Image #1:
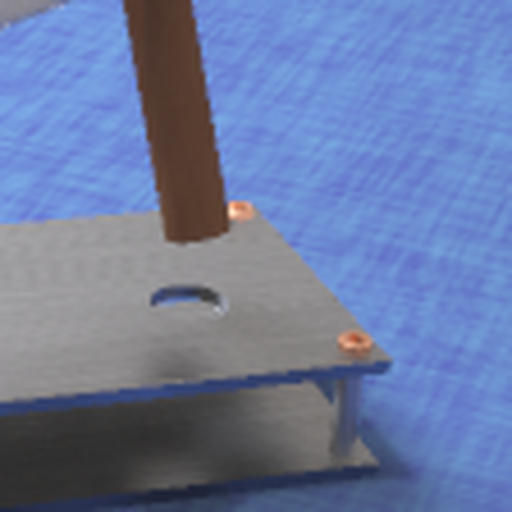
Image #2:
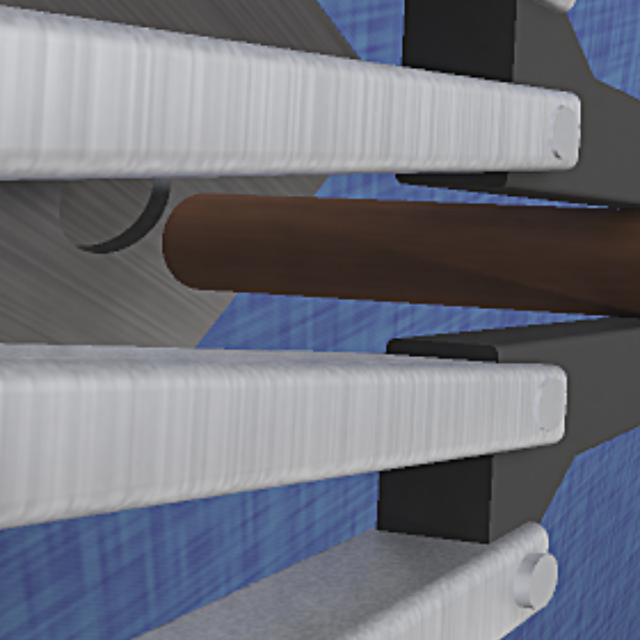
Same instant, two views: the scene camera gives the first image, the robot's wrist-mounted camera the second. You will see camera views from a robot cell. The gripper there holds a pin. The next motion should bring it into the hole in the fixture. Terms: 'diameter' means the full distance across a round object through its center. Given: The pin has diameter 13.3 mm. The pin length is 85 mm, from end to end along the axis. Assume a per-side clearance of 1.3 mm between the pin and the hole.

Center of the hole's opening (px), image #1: [189, 303]
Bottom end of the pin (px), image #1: [198, 233]
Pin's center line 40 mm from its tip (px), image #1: [163, 36]
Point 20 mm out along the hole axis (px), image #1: [197, 213]
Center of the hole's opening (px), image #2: [117, 200]
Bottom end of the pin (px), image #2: [205, 241]
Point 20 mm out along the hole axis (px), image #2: [229, 249]
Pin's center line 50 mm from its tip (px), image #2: [532, 258]
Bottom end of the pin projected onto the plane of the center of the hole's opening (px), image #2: [117, 202]
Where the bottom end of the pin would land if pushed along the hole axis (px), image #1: [191, 303]
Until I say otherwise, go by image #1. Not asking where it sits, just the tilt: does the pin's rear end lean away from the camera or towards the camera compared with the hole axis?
Away
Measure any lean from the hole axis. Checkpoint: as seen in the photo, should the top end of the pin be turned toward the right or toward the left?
right
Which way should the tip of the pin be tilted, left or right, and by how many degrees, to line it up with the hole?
Left, 14 degrees
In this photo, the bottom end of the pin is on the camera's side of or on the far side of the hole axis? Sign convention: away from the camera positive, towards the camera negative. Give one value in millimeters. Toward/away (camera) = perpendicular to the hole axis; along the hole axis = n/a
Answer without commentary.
0
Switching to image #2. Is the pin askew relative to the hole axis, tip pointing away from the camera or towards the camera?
Away
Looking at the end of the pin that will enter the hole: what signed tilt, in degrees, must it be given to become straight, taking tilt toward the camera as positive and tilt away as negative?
7°
